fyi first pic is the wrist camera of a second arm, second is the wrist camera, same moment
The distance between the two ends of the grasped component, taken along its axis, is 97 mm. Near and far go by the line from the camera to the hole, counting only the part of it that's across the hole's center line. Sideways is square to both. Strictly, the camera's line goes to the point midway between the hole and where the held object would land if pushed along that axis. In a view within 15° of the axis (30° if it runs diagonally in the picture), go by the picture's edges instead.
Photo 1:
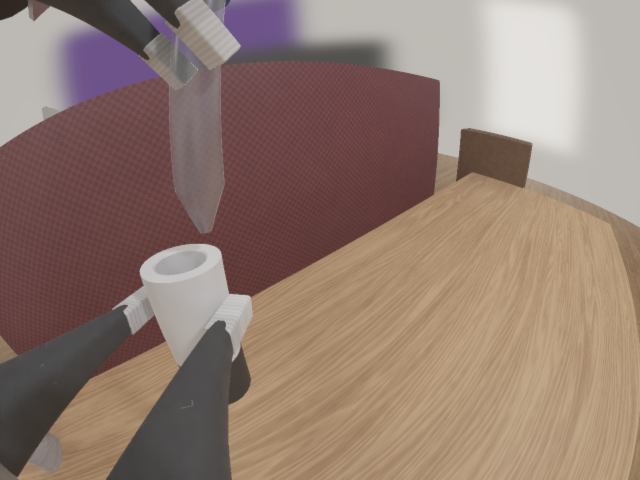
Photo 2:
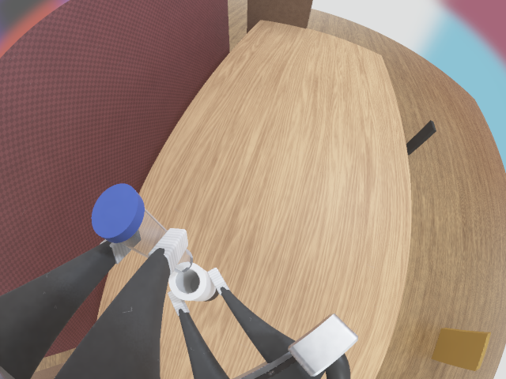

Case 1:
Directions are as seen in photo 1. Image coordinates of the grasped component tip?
[205, 231]

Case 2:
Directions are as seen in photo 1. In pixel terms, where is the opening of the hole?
[179, 260]

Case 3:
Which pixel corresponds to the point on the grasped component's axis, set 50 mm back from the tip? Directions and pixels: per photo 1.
[194, 97]

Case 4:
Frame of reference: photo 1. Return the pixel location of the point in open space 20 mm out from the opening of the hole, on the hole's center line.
[169, 208]

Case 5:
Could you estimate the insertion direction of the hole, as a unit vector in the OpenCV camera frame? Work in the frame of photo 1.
[0.01, 0.93, 0.37]

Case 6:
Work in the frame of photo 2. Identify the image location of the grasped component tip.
[187, 264]

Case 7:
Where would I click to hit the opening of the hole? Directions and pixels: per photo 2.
[187, 281]

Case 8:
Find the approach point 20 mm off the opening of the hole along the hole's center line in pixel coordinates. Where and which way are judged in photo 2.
[178, 277]

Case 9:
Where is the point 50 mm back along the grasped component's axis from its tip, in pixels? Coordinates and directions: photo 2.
[161, 247]

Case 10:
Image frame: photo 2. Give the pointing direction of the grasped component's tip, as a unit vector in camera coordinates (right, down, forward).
[0.00, 0.53, 0.85]

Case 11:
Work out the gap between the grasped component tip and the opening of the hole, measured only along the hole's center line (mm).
8.0 mm

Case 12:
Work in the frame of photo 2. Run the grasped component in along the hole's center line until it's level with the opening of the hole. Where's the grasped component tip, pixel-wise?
[190, 266]

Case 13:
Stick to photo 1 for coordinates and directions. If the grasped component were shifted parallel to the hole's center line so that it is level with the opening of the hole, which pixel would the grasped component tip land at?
[209, 250]

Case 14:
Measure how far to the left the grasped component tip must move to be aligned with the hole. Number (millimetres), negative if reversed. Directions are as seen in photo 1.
+12.3

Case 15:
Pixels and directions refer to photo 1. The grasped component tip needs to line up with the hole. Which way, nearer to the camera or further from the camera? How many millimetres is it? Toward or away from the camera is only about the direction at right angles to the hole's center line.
Nearer, 3.6 mm

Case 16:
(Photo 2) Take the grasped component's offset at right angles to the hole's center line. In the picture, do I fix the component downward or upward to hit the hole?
Fix it downward in the picture.

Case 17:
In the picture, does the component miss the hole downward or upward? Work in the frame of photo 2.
It misses upward in the picture.
